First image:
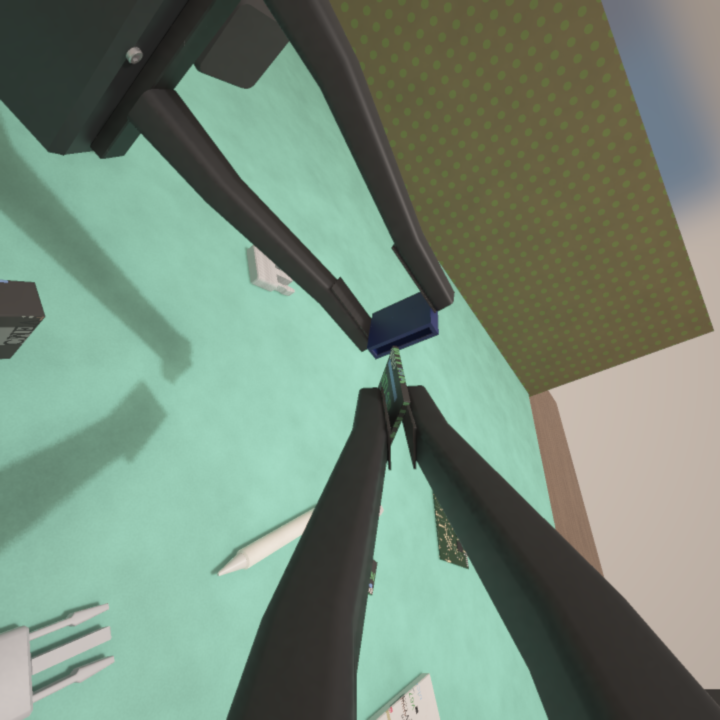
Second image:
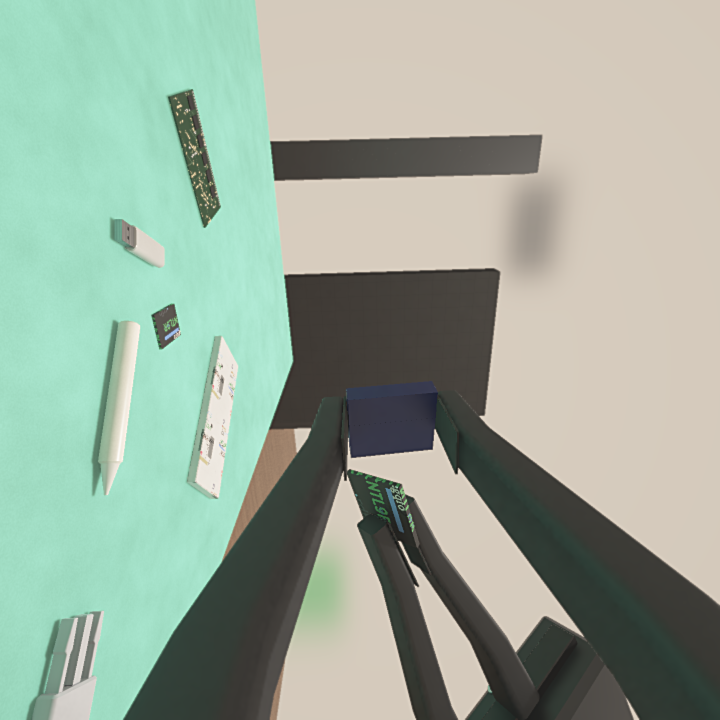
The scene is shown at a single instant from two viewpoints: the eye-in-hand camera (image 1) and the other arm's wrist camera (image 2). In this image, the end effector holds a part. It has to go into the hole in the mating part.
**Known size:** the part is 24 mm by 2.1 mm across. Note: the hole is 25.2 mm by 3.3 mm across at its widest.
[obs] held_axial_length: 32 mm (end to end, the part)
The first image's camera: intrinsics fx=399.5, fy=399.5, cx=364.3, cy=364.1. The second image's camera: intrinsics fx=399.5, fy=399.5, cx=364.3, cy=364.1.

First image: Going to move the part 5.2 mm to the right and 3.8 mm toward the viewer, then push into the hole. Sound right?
Not yet. Swing the part's back end 8.4 degrees to the left and 11.3 degrees away from the viewer, pivoting on its leading end. Twist it 41.5 degrees clockwise, as seen from its back end. Then make that move, and push it straight in.
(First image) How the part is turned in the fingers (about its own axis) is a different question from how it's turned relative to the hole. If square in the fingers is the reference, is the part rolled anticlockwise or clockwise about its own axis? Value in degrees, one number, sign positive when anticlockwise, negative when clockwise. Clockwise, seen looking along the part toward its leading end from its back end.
-17.7
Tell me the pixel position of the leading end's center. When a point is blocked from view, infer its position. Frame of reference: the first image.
(385, 372)
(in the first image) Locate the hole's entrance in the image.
(401, 342)
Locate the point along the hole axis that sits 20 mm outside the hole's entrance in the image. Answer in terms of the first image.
(399, 378)
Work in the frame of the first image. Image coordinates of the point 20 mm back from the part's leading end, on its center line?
(390, 406)
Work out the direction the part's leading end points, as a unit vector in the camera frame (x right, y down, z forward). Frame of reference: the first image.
[-0.04, -0.55, 0.83]
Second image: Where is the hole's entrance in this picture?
(390, 447)
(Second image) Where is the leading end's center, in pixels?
(372, 477)
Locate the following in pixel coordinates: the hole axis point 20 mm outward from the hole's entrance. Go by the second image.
(389, 488)
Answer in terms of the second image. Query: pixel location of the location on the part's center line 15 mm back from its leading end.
(382, 506)
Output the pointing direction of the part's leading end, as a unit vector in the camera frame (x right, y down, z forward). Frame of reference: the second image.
[-0.26, -0.86, -0.43]
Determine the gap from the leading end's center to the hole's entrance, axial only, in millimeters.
13.9
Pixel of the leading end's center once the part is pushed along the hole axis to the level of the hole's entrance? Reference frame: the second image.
(372, 448)
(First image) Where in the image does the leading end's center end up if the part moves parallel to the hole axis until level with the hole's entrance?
(388, 348)
